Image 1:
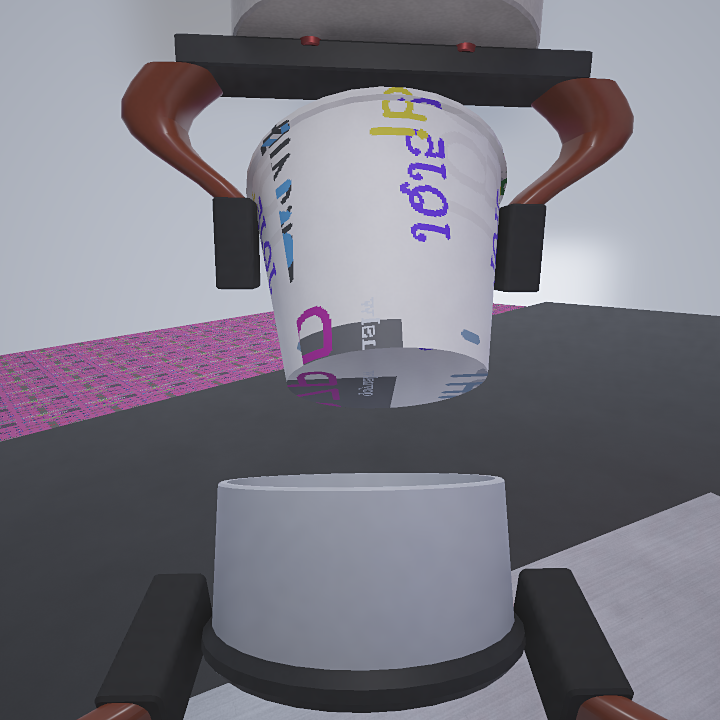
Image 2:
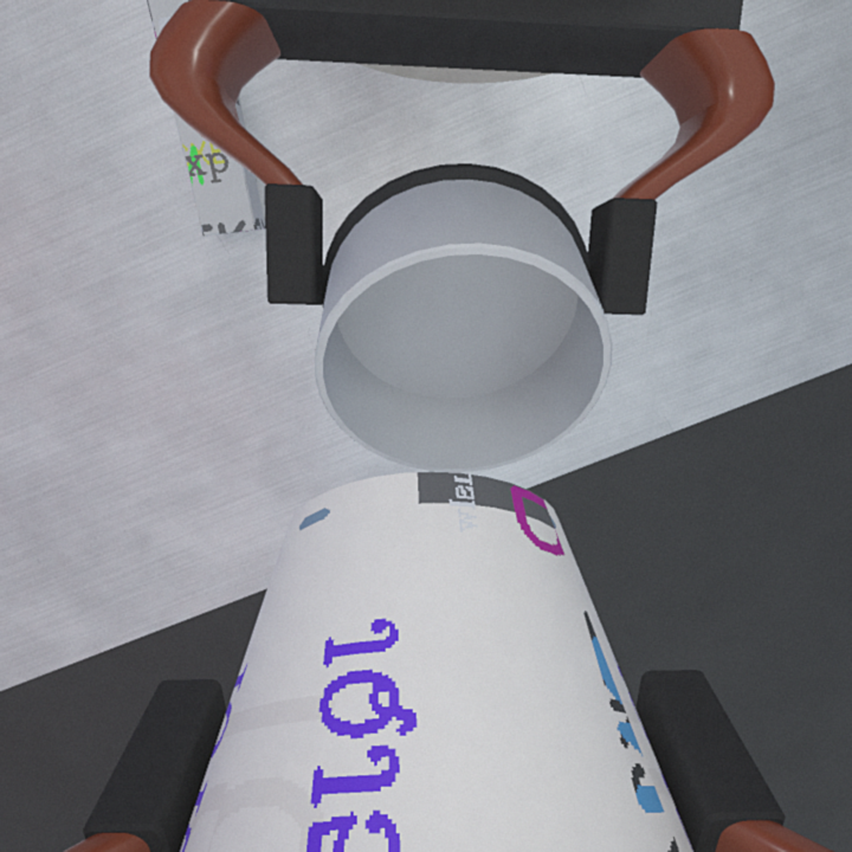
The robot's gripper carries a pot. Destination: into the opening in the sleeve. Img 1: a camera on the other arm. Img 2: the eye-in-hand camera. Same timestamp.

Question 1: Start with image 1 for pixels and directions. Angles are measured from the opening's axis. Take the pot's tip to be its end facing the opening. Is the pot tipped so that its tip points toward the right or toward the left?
Its tip points toward the right.

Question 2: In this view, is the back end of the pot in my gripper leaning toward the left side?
Yes

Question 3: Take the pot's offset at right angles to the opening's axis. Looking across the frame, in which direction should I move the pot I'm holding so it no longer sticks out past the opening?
To the left.

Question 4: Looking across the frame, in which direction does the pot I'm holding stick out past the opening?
To the right.

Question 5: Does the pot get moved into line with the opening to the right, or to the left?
left

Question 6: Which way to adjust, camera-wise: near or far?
Near.

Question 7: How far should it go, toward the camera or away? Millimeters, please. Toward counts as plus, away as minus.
+19 mm

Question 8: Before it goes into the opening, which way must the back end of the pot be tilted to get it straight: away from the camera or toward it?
The back end must be tilted 9° toward the camera.

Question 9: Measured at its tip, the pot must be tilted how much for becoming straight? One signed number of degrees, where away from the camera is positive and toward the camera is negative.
+9°
